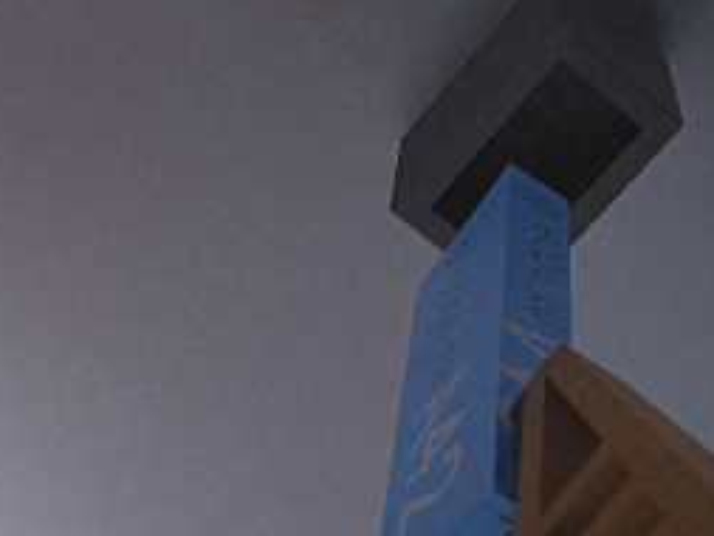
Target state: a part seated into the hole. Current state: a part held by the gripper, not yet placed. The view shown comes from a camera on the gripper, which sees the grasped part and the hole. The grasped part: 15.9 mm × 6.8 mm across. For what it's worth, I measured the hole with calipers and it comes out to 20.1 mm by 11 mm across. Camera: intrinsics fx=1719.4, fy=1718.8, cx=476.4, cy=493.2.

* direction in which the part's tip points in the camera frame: [0.03, -0.52, 0.85]
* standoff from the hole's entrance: 7.8 mm
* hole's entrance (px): (534,169)
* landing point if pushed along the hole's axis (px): (492,215)

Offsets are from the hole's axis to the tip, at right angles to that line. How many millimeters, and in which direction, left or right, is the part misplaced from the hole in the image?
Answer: 4.3 mm, left

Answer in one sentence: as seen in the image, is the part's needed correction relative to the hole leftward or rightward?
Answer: Its needed correction is rightward.
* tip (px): (491,244)
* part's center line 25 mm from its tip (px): (483,360)

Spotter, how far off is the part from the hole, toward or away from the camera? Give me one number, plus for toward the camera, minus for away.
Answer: -4.8 mm

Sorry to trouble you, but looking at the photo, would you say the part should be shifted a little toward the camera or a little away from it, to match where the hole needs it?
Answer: toward
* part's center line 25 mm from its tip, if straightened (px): (489,355)

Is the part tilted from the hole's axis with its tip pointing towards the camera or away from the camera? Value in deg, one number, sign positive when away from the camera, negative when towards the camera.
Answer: -1

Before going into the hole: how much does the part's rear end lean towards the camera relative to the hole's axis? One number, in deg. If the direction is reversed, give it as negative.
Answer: -1
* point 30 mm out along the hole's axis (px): (539,289)

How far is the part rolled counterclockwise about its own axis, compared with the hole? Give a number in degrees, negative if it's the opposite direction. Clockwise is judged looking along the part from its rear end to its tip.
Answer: 6

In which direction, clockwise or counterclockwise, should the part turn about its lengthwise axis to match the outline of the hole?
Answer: clockwise
